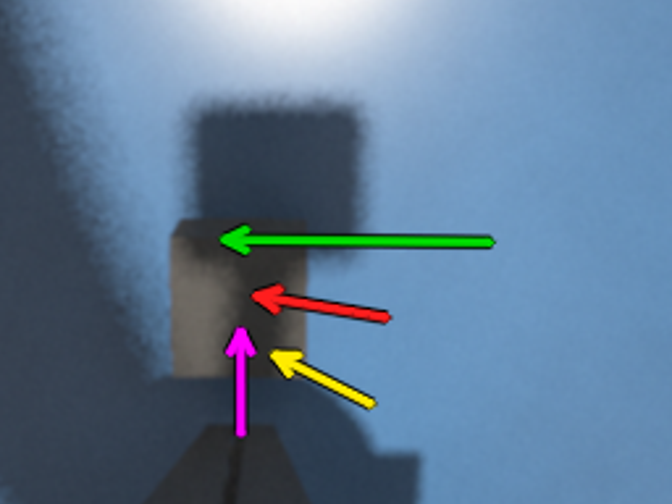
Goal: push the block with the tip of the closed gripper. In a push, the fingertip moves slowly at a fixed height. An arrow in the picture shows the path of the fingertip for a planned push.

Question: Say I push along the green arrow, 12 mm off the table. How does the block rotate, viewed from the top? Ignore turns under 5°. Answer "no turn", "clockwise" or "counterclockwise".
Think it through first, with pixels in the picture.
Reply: The push goes from (489, 242) to (225, 239).
In the picture, it goes mostly left.
The center of mass is at (241, 295). Projected to the push's height, it's at (240, 301).
The push's line passes above the center of mass.
Pushing left, above the center of mass, turns it counterclockwise.
Answer: counterclockwise
